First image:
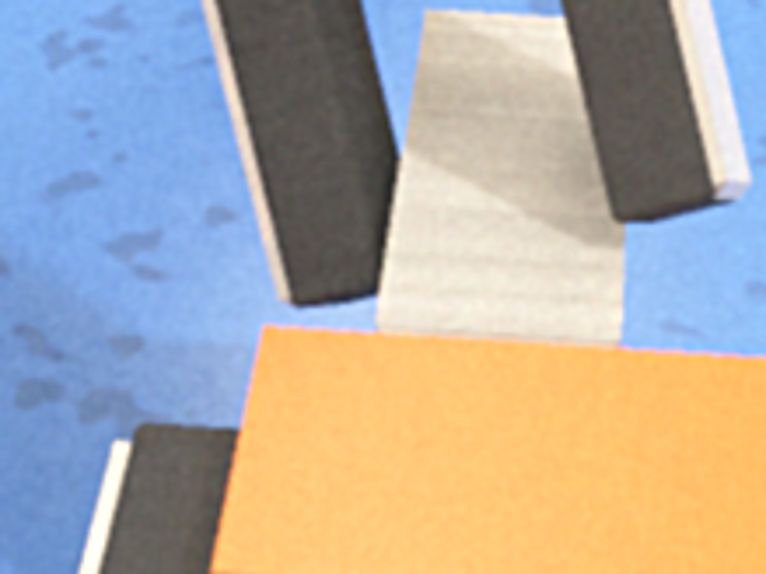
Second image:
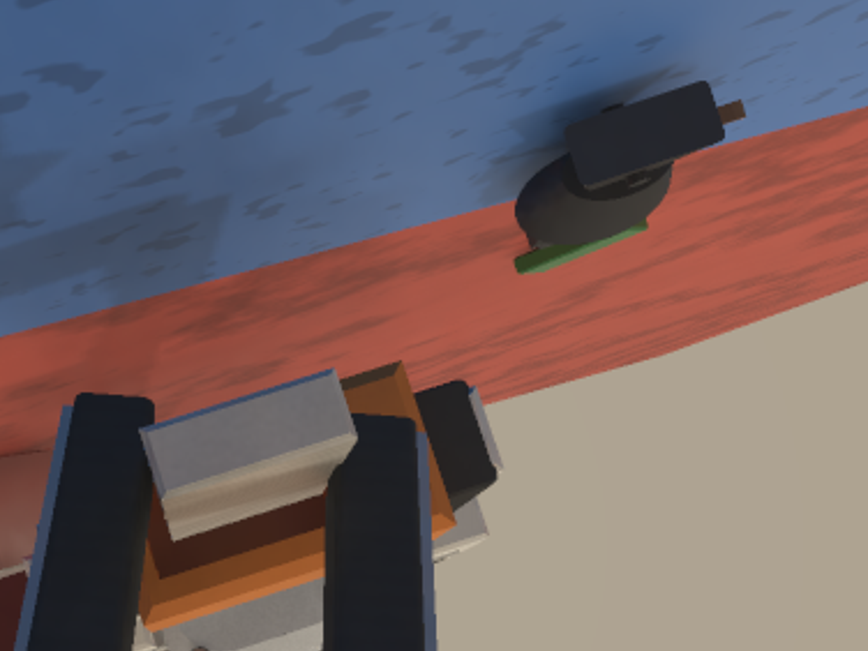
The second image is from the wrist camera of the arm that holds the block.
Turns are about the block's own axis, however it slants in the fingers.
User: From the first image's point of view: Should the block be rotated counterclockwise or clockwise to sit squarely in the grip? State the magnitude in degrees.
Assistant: counterclockwise, 22.2°
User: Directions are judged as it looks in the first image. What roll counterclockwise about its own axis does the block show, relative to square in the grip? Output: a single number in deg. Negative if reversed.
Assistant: -22.2
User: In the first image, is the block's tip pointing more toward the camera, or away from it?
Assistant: toward
